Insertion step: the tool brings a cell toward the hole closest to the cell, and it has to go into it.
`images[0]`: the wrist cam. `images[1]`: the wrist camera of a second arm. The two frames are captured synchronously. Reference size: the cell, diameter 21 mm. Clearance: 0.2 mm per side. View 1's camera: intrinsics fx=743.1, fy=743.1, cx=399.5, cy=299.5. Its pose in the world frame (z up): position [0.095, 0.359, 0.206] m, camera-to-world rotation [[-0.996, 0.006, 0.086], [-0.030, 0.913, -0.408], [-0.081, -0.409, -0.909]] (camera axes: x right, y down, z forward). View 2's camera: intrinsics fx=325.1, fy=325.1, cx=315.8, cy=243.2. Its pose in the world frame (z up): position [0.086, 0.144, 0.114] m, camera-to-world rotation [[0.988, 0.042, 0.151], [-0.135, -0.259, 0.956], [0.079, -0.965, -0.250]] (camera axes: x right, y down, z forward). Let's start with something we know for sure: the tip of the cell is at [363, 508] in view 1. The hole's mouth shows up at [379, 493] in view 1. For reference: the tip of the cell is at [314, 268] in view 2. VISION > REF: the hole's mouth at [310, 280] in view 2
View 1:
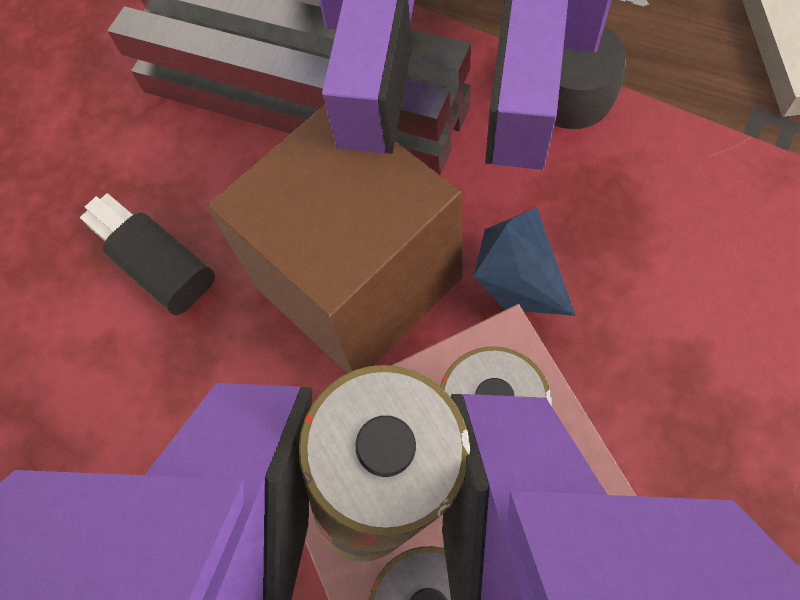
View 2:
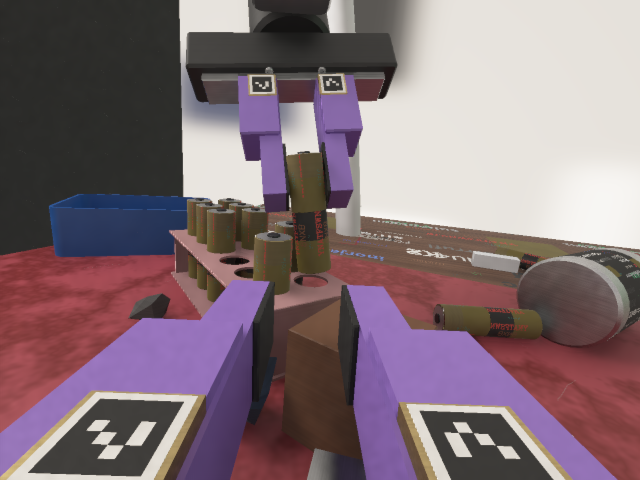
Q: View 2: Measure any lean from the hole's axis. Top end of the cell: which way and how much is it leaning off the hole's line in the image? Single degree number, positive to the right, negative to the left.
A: -10°

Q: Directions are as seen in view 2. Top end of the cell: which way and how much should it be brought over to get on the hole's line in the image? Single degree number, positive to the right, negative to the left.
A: 10°

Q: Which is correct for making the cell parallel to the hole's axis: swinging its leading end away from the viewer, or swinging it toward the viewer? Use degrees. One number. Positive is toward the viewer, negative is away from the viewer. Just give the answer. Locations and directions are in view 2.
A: -1

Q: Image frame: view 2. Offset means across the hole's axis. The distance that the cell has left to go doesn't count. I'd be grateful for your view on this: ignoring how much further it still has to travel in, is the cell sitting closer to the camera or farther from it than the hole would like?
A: farther

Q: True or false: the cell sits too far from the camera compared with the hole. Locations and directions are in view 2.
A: True

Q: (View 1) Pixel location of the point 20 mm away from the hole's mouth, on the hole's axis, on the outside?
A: [368, 475]

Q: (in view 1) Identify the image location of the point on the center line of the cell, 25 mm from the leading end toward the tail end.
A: [369, 493]

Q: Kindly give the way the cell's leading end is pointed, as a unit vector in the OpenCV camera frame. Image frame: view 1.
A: [-0.08, 0.37, 0.93]

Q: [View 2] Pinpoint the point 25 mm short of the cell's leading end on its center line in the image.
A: [310, 229]

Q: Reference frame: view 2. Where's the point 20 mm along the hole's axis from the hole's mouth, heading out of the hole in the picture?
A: [313, 249]

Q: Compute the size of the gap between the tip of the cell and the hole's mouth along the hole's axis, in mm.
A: 6.3

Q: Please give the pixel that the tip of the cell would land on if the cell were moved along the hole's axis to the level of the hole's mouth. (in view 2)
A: [313, 278]

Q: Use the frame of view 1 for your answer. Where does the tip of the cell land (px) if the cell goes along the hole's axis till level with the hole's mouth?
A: [367, 512]
